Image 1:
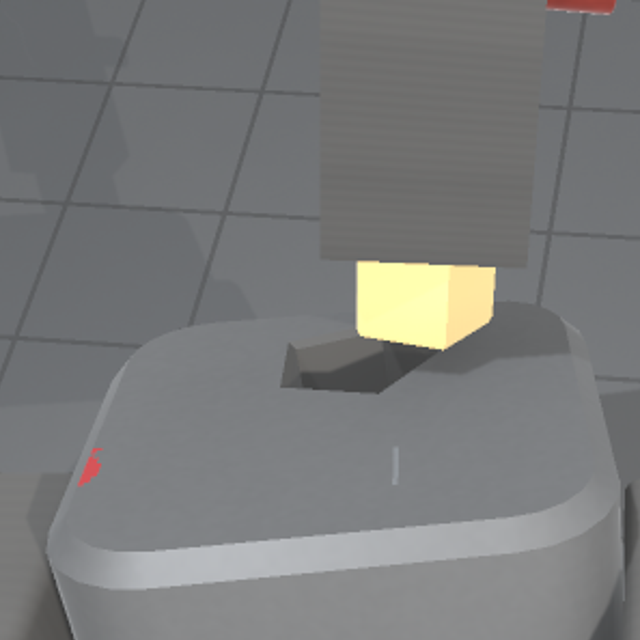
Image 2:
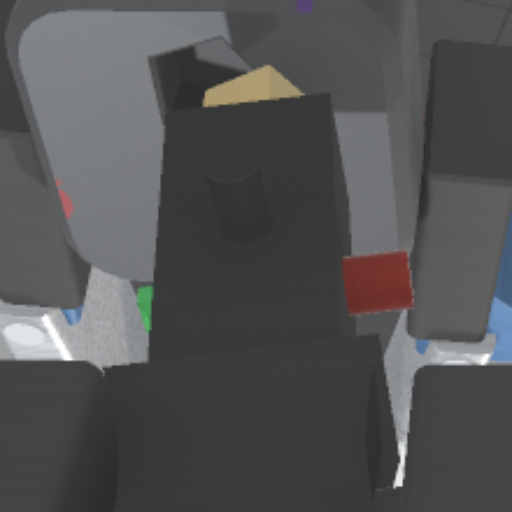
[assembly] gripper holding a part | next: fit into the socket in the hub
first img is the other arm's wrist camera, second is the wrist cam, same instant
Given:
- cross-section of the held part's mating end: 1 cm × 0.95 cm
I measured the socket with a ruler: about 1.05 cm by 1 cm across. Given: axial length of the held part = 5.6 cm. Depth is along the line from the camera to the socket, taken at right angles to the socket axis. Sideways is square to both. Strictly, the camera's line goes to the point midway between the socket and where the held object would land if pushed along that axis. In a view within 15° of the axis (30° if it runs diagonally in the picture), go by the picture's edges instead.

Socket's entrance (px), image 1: (354, 358)
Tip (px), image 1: (417, 320)
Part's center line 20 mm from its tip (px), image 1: (428, 30)
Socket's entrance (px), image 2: (210, 92)
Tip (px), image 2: (261, 112)
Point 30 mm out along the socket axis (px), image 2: (140, 326)
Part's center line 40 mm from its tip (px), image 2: (259, 452)
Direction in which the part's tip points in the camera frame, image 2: [-0.13, -0.71, 0.70]
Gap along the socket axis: 2.7 mm
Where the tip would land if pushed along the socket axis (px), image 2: (265, 94)
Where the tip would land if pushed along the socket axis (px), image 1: (422, 354)

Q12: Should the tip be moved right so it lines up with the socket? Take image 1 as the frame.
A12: No

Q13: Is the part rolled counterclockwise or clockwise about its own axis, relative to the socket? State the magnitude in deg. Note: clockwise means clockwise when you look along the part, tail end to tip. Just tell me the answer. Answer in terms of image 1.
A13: Counterclockwise, 3°

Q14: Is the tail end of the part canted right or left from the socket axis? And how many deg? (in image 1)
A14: Right, 8°

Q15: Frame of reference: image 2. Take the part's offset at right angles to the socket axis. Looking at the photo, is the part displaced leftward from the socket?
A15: No
